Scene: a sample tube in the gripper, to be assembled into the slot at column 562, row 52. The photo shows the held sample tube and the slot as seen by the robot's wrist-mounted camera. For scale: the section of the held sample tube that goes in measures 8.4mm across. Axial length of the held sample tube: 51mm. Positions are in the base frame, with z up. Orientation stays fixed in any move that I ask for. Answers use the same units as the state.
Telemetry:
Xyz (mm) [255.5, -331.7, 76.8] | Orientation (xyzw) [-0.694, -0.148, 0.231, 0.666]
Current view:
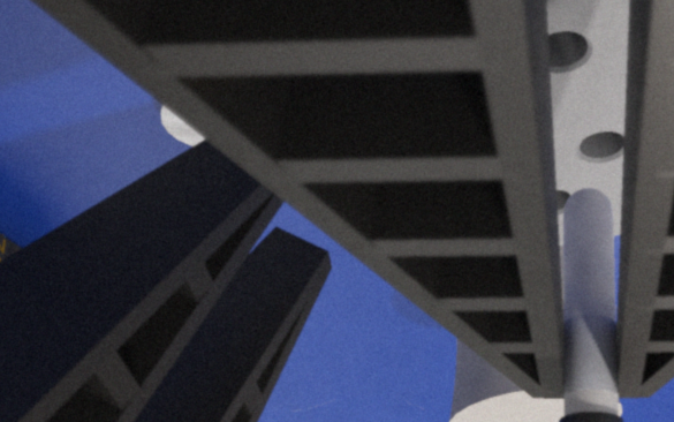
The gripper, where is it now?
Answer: [255.5, -331.7, 76.8]
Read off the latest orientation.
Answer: [-0.694, -0.148, 0.231, 0.666]
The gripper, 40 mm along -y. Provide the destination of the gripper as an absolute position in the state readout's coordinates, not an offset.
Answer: [255.5, -371.7, 76.8]
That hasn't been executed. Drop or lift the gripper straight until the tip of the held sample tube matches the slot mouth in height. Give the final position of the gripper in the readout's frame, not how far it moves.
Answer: [255.5, -331.7, 55.4]
